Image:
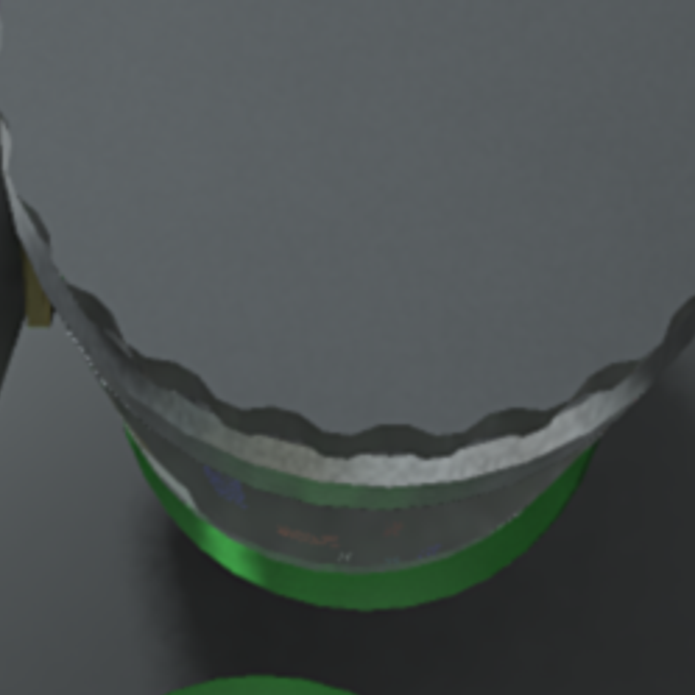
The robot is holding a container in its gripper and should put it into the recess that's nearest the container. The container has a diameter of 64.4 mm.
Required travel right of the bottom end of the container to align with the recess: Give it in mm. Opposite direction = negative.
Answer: 2.0
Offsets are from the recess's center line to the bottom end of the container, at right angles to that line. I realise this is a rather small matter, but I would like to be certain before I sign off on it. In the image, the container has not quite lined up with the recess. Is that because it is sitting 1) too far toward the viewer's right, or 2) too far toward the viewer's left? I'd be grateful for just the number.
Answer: 2
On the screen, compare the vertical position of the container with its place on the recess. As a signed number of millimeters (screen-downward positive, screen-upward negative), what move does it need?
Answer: +1.7 mm
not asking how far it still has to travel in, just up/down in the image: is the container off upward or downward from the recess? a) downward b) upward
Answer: b
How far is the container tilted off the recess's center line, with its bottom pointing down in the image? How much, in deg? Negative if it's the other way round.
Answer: 0
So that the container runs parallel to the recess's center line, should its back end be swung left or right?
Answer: Right
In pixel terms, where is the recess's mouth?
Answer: [363, 354]
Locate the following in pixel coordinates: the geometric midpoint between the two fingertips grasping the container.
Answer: [366, 172]
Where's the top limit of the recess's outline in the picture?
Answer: [361, 121]
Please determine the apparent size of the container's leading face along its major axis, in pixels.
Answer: 454
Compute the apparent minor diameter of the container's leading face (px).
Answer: 440
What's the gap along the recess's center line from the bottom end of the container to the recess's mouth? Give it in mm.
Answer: Can't tell exactly from nearly end-on: roughly 0 to 21 mm. A side view would help.
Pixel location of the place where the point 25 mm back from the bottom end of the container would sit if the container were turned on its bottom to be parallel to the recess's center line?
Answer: [370, 280]
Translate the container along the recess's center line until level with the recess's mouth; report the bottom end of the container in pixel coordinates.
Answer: [349, 342]
